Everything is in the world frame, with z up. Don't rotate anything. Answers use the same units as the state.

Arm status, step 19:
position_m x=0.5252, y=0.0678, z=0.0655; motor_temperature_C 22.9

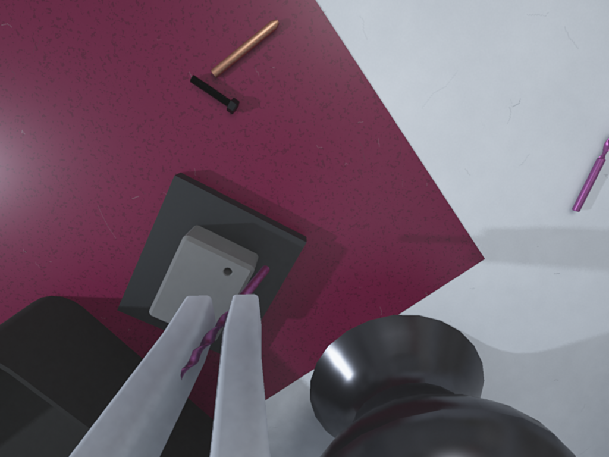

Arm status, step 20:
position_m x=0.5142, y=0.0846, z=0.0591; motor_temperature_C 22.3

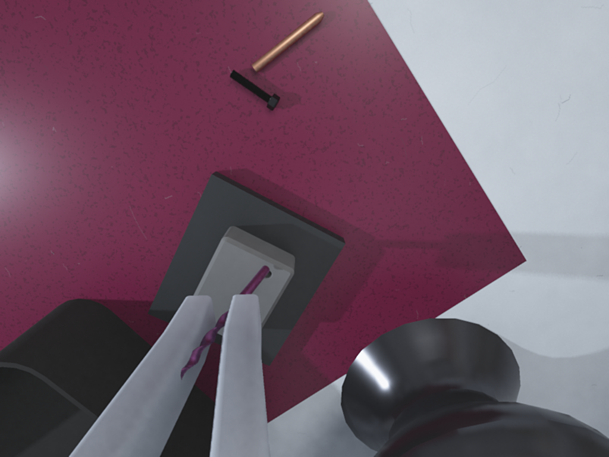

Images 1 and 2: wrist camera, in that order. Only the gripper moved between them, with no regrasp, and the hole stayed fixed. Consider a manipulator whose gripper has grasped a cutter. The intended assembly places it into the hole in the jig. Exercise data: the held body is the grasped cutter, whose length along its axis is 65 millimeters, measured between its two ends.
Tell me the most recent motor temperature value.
22.3 C
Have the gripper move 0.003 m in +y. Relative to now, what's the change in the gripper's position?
x=0.0000, y=0.0030, z=0.0000
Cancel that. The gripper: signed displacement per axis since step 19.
x=-0.0110, y=0.0168, z=-0.0064
